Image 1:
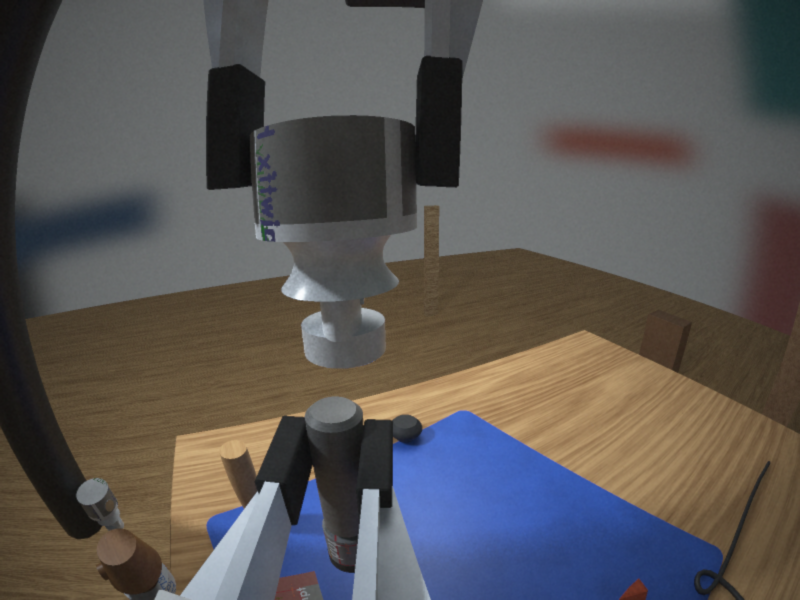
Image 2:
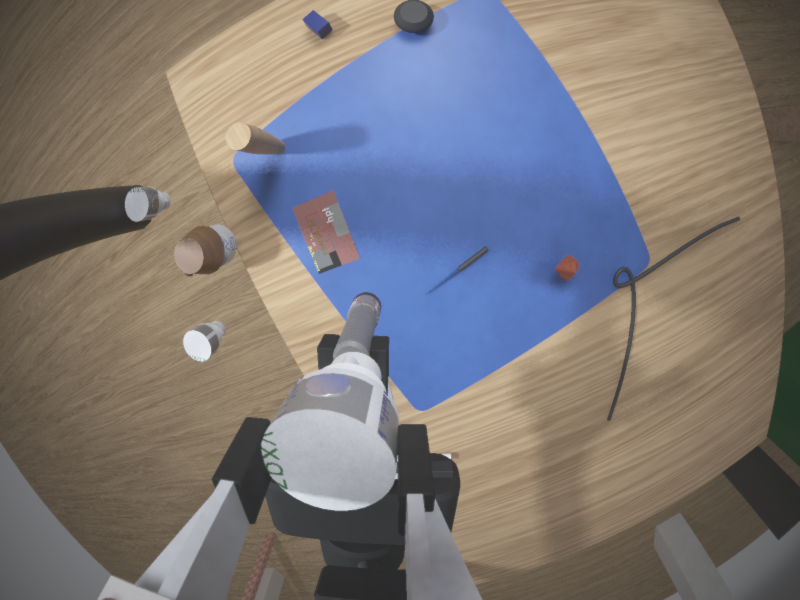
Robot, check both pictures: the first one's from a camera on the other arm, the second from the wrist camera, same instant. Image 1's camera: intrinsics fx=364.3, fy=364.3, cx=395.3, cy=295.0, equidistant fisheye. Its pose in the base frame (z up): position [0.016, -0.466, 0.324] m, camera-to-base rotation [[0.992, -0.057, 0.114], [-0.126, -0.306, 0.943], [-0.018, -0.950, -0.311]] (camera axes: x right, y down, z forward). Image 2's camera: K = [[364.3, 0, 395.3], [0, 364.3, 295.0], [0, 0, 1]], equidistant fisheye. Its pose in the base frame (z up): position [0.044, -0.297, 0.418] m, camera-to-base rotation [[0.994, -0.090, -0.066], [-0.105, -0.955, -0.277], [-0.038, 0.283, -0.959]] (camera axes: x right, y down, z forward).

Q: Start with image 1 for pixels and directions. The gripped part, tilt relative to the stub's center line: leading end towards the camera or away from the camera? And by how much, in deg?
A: 1 deg towards
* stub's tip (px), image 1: (333, 409)
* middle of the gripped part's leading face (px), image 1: (345, 349)
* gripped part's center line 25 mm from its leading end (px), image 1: (338, 264)
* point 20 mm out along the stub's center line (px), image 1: (327, 351)
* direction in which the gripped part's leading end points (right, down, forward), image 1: [0.03, 0.96, 0.29]
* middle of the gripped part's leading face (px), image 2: (355, 375)
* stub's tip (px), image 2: (350, 359)
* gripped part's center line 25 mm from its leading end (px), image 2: (345, 405)
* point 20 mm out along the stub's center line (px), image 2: (344, 378)
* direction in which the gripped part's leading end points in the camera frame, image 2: [0.05, -0.26, 0.96]
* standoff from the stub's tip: 20 mm
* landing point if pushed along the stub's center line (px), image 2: (360, 356)
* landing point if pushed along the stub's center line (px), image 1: (349, 406)
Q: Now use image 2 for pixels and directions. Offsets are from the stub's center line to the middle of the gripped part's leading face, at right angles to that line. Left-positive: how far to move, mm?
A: 4 mm
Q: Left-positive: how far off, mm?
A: -4 mm
